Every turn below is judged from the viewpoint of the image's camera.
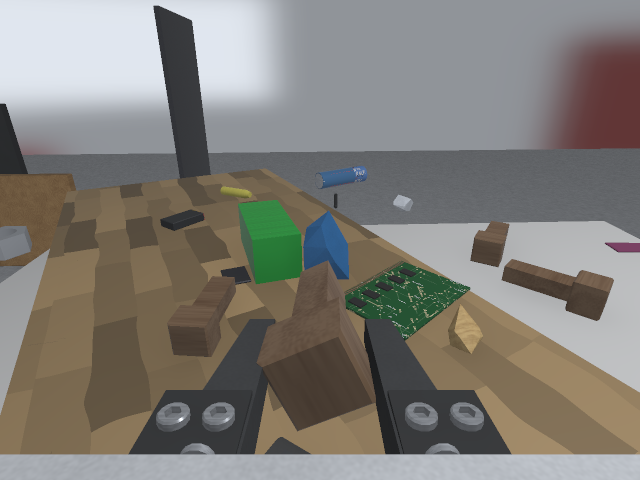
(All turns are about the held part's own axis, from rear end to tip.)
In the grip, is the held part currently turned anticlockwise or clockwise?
Anticlockwise
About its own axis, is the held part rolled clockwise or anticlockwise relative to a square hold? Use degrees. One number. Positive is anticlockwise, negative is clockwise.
25
